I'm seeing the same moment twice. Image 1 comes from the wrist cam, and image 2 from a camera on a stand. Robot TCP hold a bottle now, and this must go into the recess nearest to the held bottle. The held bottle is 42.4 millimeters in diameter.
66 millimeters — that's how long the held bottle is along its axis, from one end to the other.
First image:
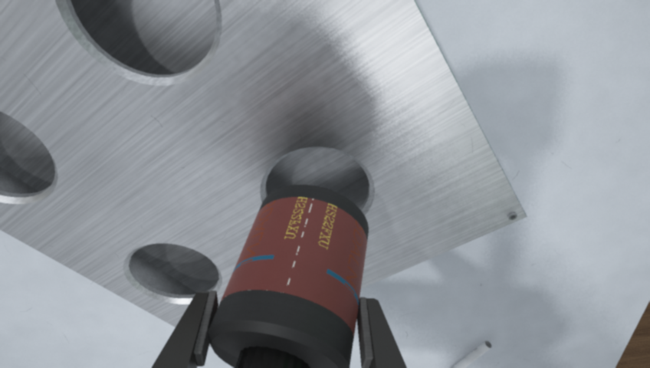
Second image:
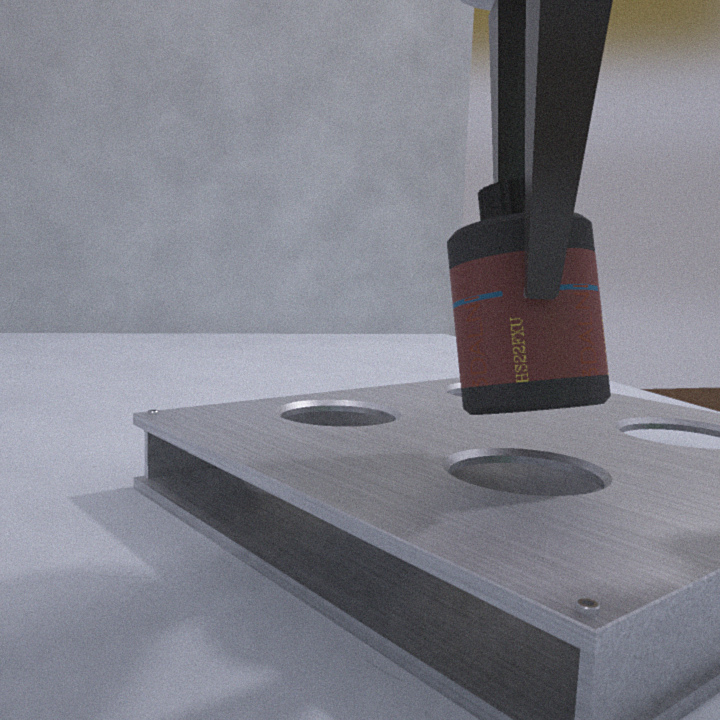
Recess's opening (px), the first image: [317, 195]
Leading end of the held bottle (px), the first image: [314, 220]
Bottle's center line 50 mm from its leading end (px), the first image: [279, 349]
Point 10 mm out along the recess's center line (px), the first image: [317, 210]
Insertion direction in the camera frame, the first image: [-0.02, -0.62, 0.78]
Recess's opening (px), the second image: [525, 469]
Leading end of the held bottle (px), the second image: [536, 409]
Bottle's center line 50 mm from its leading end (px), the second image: [518, 241]
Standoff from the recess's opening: 18 mm
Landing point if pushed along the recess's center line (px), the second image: [531, 468]
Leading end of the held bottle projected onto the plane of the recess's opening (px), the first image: [314, 190]

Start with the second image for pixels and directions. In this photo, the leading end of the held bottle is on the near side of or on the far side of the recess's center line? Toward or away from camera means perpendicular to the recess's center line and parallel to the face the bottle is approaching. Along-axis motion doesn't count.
Far side

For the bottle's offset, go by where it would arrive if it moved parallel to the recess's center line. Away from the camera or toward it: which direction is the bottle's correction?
Toward the camera.

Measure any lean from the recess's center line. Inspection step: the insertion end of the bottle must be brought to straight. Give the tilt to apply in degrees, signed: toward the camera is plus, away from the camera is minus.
-10°

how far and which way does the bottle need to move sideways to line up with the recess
2 mm left

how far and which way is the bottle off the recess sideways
2 mm right

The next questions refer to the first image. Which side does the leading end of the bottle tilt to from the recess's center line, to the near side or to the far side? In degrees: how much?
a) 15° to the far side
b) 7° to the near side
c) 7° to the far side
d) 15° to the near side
b

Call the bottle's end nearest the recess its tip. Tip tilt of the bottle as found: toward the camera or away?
As found, the tip is tilted 7° toward the camera.
